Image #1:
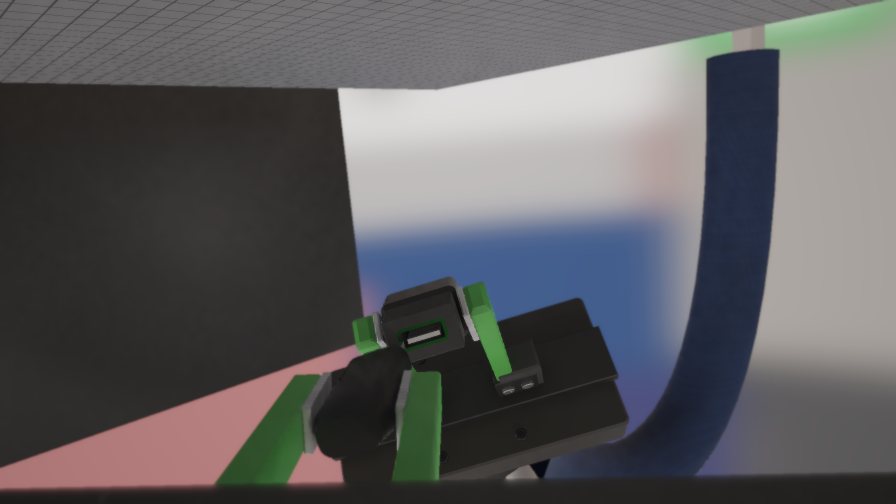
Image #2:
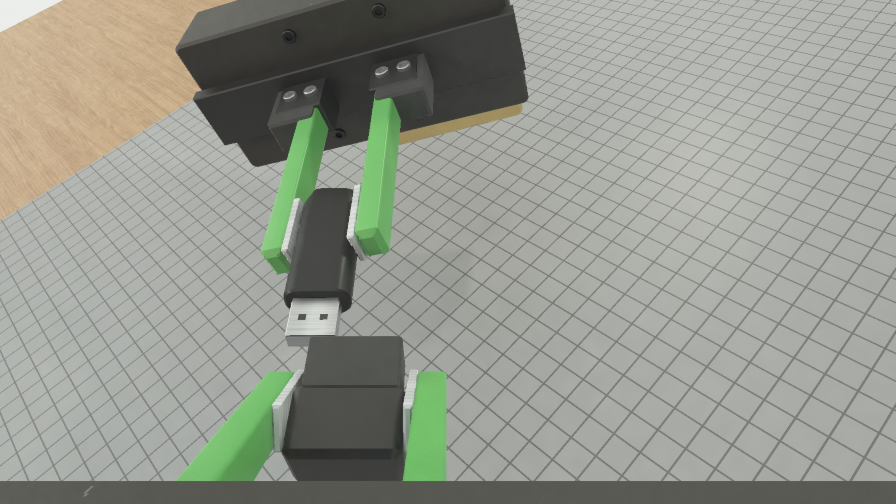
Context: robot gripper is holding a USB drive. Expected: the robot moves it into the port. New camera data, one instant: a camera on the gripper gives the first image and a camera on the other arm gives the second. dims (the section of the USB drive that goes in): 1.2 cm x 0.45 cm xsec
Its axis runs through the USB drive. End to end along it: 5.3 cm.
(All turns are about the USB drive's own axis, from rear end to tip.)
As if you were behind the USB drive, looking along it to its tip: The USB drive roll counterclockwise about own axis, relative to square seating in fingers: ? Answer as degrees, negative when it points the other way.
+17
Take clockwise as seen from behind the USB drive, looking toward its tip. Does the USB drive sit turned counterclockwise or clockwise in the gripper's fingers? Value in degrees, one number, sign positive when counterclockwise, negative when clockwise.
+17
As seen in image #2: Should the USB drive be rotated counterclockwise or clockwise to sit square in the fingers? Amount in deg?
counterclockwise, 17 degrees
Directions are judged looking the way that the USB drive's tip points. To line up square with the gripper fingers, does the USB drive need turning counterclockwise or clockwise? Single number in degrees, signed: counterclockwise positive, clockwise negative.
-17
